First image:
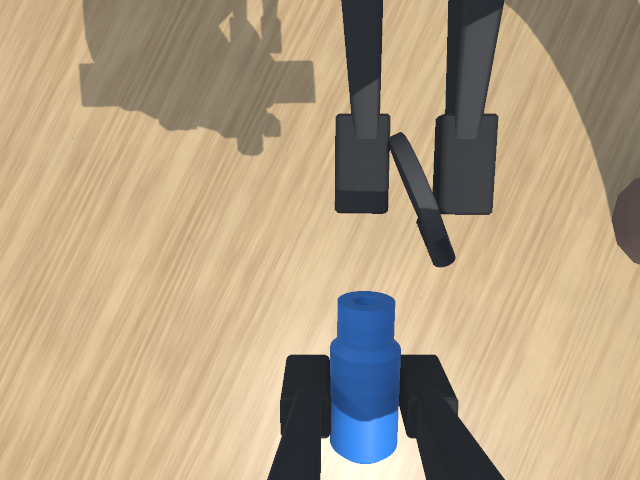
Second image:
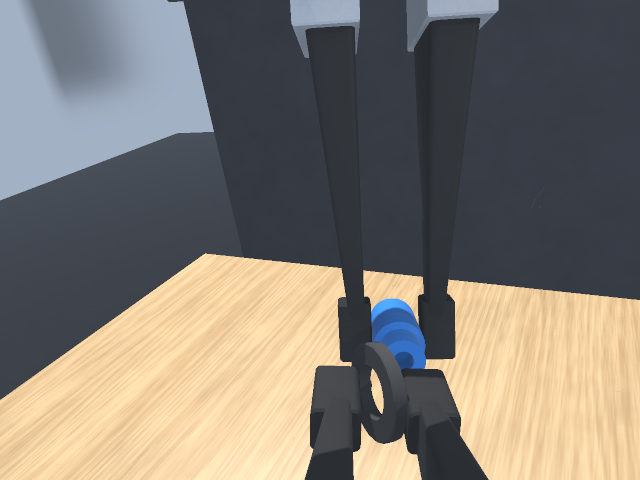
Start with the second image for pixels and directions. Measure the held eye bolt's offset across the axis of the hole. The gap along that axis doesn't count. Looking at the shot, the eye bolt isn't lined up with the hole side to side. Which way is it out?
Left
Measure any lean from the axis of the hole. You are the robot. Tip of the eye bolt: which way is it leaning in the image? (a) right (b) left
b
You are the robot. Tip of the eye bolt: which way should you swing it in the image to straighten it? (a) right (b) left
a
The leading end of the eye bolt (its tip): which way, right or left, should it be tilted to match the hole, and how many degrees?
Right, 26°
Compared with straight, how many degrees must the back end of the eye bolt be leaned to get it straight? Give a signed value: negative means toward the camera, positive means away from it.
+14°
